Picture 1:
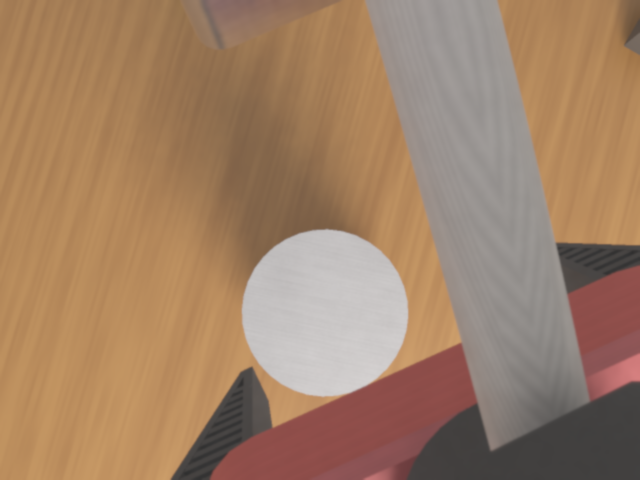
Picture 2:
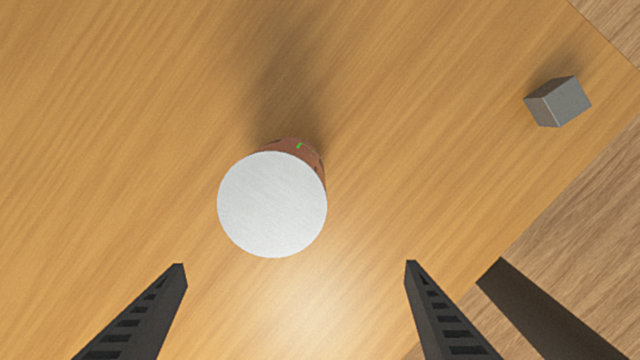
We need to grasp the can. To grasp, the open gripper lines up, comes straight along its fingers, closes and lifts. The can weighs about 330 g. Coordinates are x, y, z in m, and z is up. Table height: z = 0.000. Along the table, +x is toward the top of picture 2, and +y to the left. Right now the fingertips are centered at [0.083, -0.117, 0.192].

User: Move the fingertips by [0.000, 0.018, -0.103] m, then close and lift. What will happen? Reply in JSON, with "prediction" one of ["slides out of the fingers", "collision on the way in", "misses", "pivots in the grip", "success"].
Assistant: {"prediction": "success"}
